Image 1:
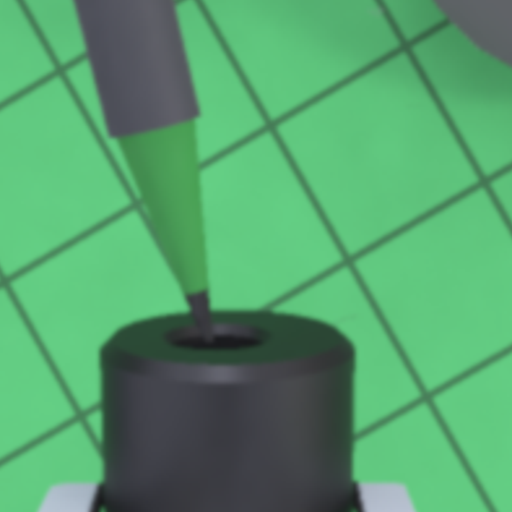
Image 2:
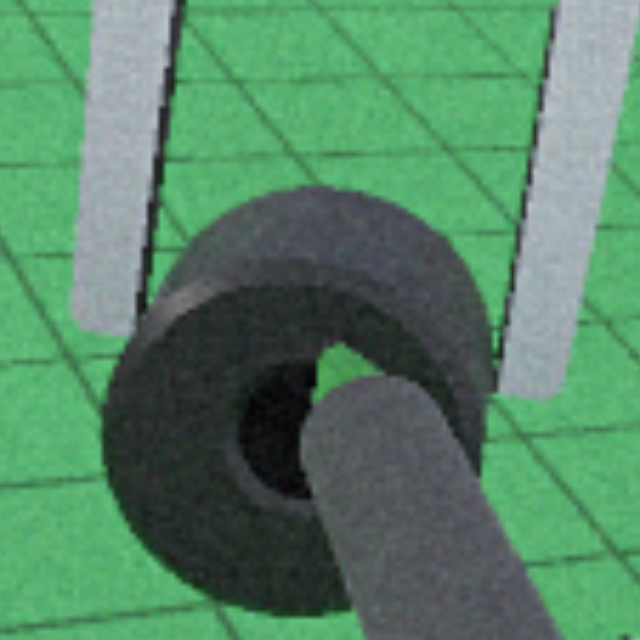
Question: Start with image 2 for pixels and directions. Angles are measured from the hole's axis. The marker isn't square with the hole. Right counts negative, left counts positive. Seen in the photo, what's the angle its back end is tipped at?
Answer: -12°
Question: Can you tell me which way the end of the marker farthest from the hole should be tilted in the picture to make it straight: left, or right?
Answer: Left
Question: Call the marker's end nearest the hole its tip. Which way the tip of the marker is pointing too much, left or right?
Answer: It points too much to the left.
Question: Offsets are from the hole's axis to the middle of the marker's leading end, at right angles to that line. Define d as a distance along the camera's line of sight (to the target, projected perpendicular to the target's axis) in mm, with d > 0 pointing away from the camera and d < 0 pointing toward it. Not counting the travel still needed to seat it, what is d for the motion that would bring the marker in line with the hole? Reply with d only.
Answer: 11
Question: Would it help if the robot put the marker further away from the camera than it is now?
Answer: Yes
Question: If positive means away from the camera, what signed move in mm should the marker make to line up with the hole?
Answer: +11 mm
